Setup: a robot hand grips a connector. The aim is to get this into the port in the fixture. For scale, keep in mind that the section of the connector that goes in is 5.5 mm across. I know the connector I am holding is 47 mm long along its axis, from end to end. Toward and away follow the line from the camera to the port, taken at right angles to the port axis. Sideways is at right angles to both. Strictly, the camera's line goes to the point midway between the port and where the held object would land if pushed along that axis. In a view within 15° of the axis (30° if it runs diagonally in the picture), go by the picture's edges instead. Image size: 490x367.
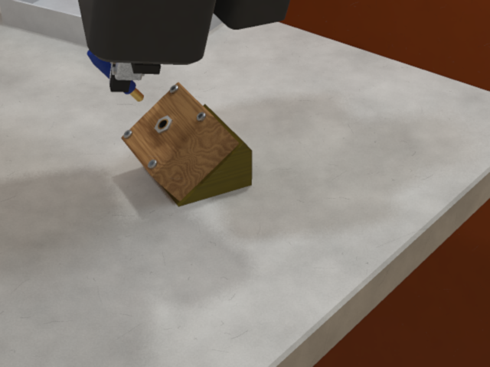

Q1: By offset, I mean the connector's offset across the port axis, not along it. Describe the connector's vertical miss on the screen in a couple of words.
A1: Too far up
